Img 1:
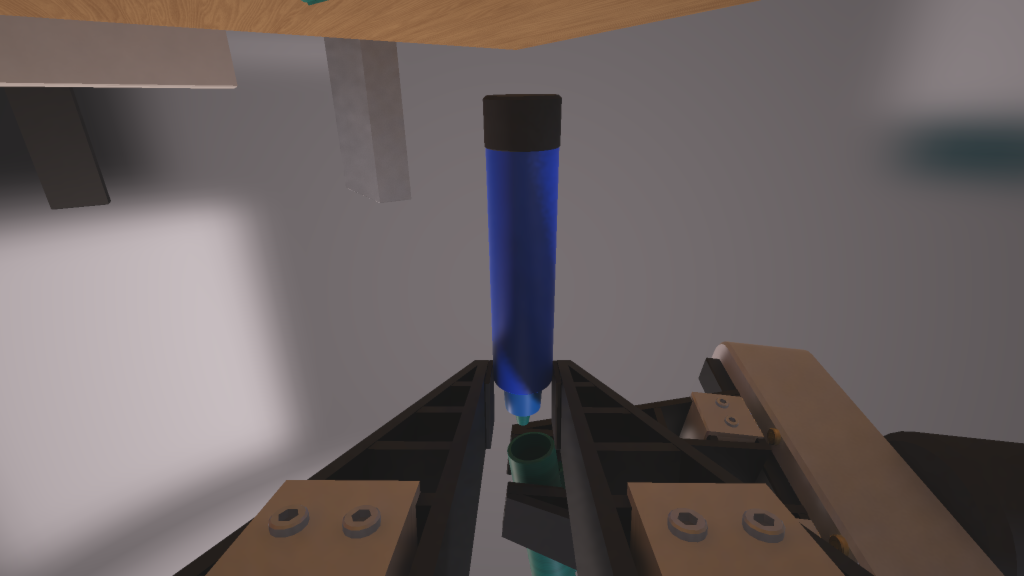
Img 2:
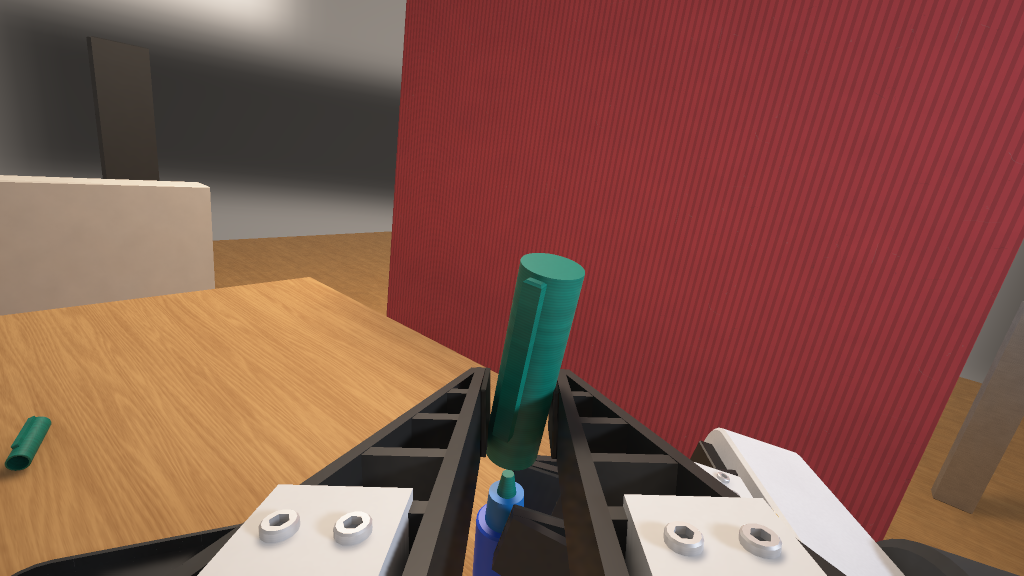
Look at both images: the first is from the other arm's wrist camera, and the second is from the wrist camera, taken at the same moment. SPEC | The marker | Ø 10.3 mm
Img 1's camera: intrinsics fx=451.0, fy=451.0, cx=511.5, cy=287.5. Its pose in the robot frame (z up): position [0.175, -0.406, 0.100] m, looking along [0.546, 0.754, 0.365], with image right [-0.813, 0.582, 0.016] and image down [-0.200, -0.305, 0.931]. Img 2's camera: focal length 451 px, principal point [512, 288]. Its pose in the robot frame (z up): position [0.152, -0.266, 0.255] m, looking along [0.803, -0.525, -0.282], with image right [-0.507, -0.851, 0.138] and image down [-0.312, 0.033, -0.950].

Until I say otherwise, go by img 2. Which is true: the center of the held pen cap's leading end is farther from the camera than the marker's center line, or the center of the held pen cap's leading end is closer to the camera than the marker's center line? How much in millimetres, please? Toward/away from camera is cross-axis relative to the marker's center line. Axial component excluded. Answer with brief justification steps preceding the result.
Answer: Img 2: leading end at [510, 450], marker at [508, 473]
Img 1: leading end at [530, 446], marker at [522, 421]
Let g be the gap along the axis, d the offset away from img 2's camera, and s the offset to the right in img 2
s ≈ 0.2 mm
In img 2 it looks 5.4 mm out along the axis: 0.78 g + 0.62 d = 5.4
In img 1 it looks 2.1 mm across the axis (right is positive): -1.0 d - 0.01 s = 2.1
Solving: g = 8.6 mm, d = -2.1 mm
So: closer, 2.1 mm
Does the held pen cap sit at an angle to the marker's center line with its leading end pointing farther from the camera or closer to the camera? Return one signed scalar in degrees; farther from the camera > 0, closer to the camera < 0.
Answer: 9
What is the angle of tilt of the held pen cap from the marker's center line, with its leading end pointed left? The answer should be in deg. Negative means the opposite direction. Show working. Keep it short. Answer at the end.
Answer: Leading end at [510, 450]
50 mm back along its center line: [552, 266]
If it were straight, that would be at [528, 252]
The difference has a component of 24.1 px right
At about 4.78 px/mm, that's 24.1 / 4.78 = 5.0 mm
Its rear end leans asin(5.0 / 50) = 6° that way, so its leading end points left
So: 6
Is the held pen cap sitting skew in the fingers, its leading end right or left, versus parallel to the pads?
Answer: left
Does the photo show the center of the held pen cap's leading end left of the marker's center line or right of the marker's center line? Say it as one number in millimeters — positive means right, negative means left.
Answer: 0.2
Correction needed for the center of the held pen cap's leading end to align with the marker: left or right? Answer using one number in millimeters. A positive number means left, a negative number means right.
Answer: 0.2
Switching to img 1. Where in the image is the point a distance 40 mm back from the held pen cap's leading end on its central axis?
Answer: [550, 555]
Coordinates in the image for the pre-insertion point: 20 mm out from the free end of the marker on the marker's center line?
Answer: [523, 476]
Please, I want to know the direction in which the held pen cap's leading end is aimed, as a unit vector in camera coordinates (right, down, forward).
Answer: [-0.16, -0.93, -0.32]
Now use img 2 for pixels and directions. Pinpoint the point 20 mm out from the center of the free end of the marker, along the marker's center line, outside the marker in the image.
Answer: [514, 404]
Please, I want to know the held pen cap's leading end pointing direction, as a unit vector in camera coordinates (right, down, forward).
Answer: [-0.17, 0.89, 0.42]
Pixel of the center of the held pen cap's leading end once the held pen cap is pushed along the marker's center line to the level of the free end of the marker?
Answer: [508, 479]
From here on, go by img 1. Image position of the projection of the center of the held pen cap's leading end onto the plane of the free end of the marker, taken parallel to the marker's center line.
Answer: [530, 421]
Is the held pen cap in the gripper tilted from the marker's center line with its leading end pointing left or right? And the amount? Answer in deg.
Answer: left, 9°
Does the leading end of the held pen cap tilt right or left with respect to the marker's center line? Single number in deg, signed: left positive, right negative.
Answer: 9
